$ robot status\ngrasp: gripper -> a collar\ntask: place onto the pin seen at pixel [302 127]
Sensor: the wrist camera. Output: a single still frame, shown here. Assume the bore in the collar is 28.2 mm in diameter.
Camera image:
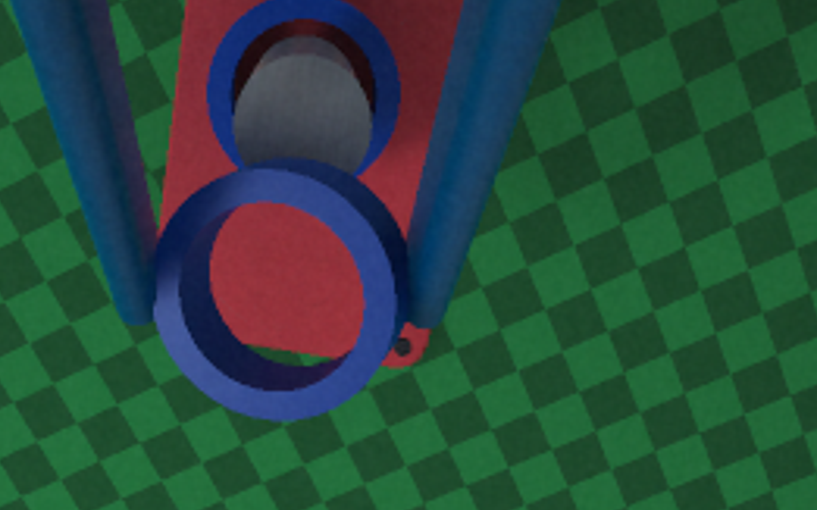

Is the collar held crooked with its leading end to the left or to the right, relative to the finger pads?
right
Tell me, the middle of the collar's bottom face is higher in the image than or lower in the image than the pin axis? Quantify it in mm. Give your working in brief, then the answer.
Leading end at (294,279), pin at (302,127)
Gap along the axis ≈ 5.0 mm
Pushed straight on, it lands at (295,271)
Its miss has a component of 144.2 px toward the bottom of the picture
Scale that way ≈ 6.43 px/mm
Offset = 144.2 / 6.43 = 22.4 mm
Final answer: lower, 22.4 mm
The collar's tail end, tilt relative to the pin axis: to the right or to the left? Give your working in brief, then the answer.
Leading end at (294,279)
10 mm back along its center line: (276,294)
If it were straight, that would be at (294,296)
The difference has a component of 17.9 px to the left
At about 6.76 px/mm, that's 17.9 / 6.76 = 2.6 mm
Its tail end leans asin(2.6 / 10) = 15° that way, so its leading end points to the right
Final answer: left
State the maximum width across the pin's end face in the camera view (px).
143 px
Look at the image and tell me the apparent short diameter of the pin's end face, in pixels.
138 px
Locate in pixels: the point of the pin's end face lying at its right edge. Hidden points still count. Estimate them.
(371,127)
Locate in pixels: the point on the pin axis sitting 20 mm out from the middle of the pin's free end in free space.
(301,145)
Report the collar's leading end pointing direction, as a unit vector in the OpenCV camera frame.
[0.28, -0.35, 0.89]
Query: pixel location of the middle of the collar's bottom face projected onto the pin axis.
(302,131)
